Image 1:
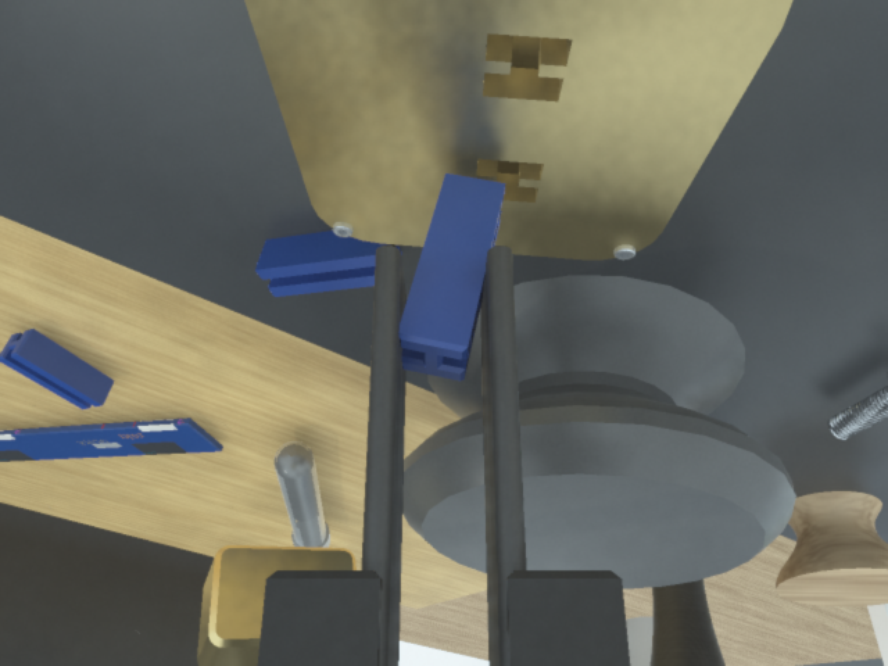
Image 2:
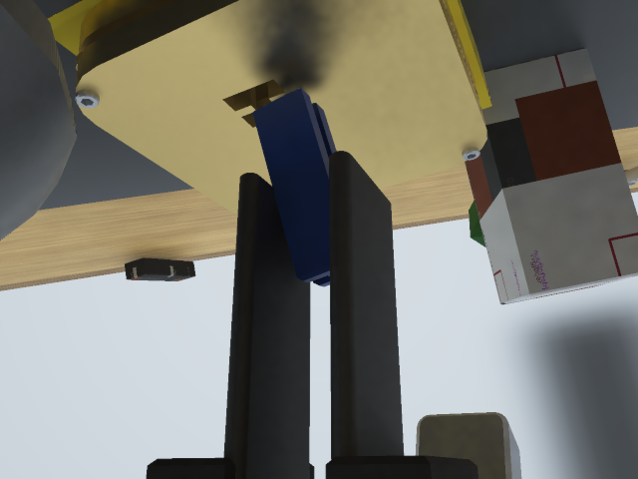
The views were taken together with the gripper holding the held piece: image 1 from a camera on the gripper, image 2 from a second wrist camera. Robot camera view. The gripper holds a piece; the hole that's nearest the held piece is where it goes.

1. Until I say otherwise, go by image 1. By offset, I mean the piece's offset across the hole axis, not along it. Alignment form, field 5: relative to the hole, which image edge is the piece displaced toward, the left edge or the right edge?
Left edge
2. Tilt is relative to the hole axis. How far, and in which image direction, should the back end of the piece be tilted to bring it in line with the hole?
7° to the right
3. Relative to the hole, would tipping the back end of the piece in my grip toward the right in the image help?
Yes
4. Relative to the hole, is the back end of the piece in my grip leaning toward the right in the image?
No
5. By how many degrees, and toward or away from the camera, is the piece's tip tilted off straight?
8 degrees, away from the camera.
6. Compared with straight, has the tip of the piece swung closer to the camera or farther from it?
farther
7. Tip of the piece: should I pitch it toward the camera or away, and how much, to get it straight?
Toward, 8°
